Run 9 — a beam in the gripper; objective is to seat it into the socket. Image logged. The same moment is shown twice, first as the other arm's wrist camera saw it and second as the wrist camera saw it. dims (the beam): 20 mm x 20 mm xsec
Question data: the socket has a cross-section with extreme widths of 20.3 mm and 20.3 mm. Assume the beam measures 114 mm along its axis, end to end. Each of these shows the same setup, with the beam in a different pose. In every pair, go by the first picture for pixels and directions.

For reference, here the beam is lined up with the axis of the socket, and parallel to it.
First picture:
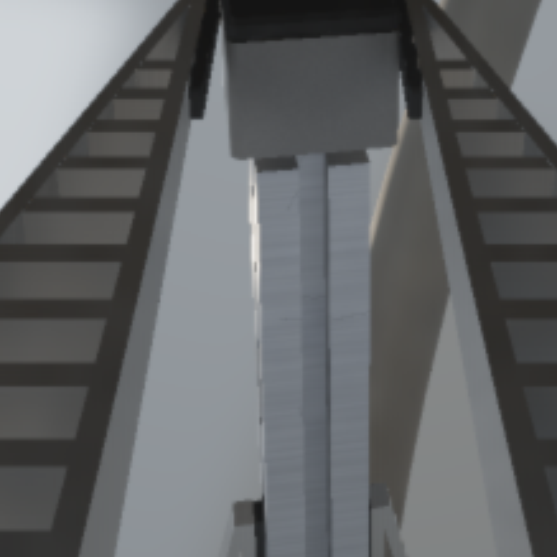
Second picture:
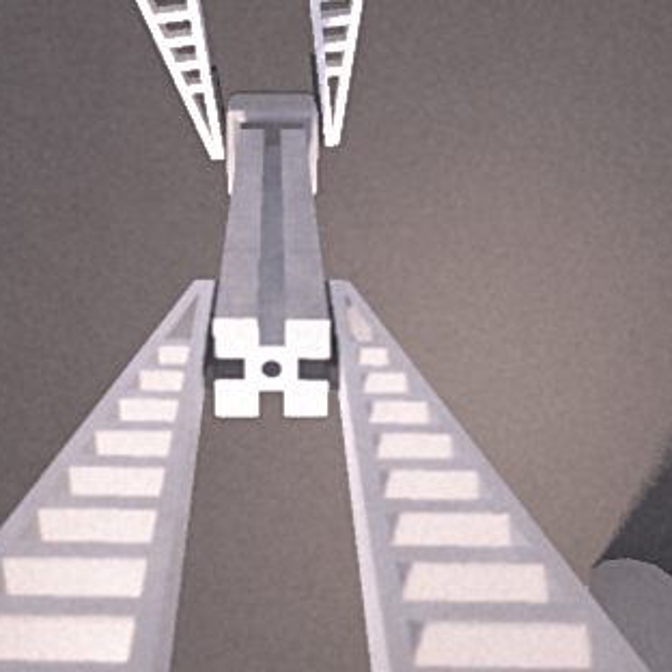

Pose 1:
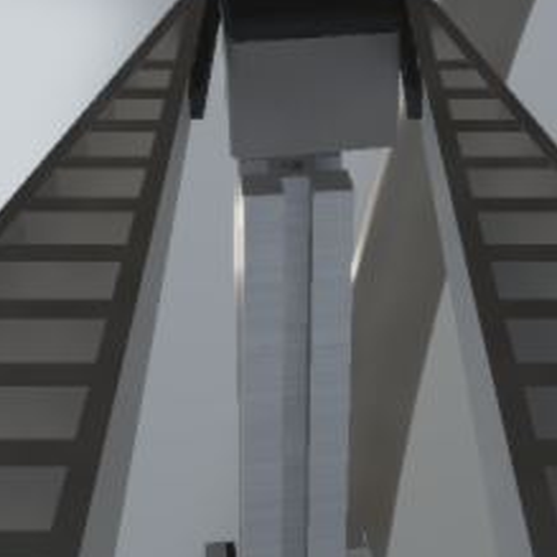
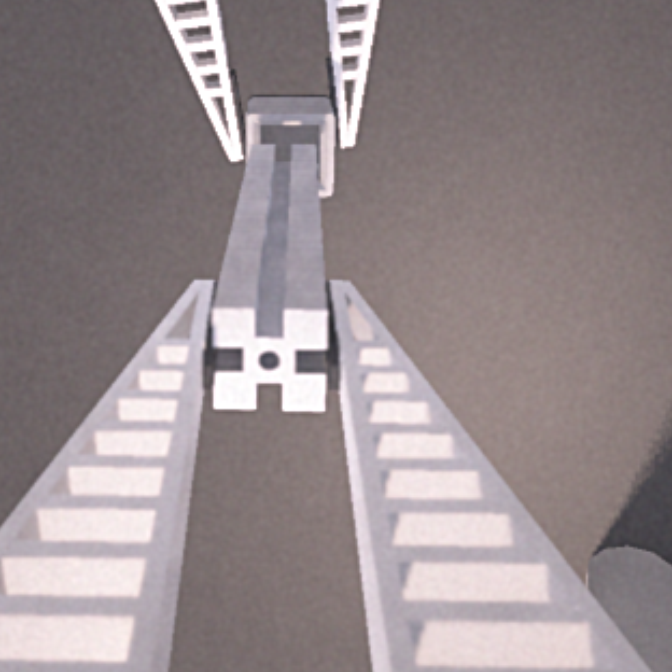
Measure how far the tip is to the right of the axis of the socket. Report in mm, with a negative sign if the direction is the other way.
-2.6
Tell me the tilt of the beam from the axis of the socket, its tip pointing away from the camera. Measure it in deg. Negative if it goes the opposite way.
4
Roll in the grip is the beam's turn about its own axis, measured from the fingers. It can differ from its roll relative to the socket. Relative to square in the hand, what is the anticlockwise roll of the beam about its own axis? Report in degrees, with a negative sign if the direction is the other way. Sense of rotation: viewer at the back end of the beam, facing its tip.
0
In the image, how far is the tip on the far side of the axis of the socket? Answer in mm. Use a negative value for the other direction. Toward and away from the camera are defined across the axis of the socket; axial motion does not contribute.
1.9

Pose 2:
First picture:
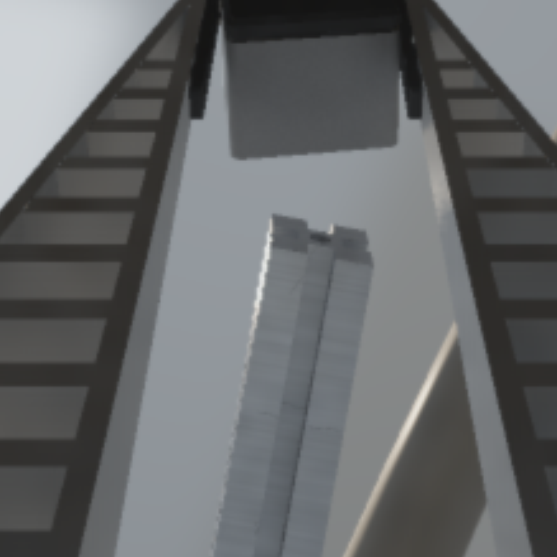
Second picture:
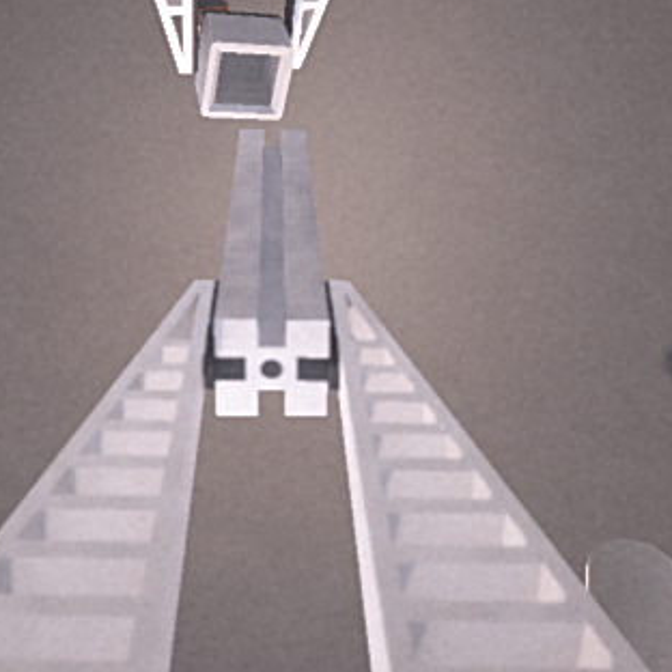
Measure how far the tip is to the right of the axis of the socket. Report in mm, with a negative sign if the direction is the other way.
2.5
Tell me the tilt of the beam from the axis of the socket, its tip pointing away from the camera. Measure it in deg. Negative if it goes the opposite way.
18
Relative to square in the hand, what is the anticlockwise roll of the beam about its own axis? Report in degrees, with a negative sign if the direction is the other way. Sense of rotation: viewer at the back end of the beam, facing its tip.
0
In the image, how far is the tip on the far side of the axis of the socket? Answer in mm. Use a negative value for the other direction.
8.5

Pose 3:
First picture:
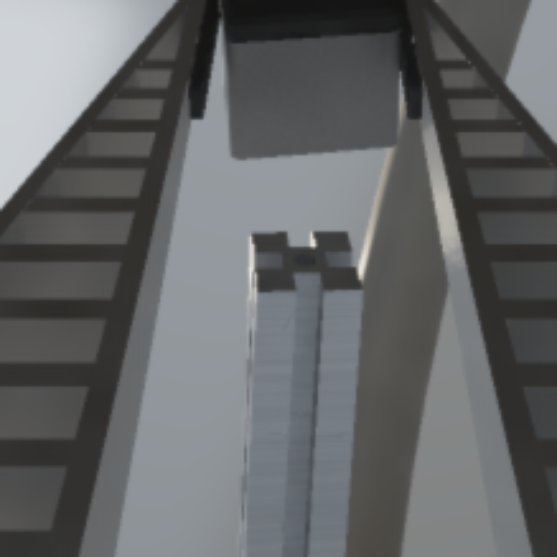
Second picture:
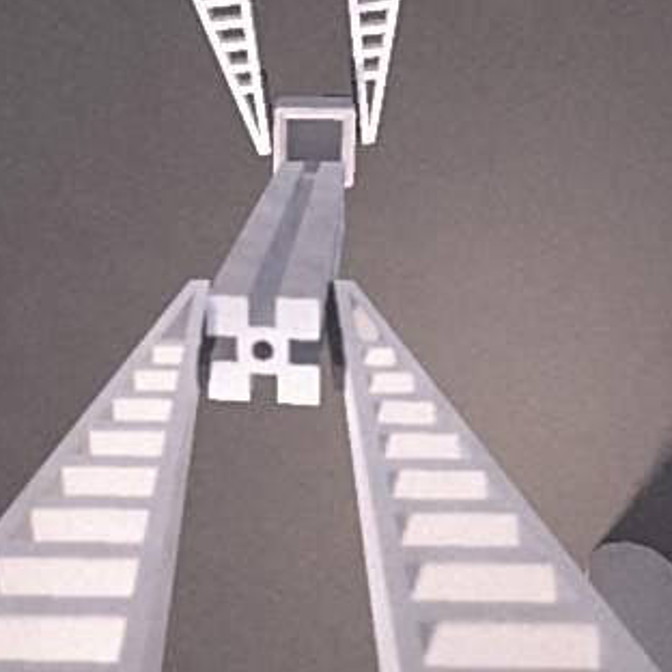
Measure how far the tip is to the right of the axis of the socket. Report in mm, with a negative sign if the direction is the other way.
-0.6
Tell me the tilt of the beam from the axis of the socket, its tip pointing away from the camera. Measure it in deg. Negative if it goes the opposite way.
5
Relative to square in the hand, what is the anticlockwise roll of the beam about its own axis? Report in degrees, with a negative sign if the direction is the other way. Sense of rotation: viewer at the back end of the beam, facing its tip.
1
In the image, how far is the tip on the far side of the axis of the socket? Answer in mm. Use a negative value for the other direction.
5.0
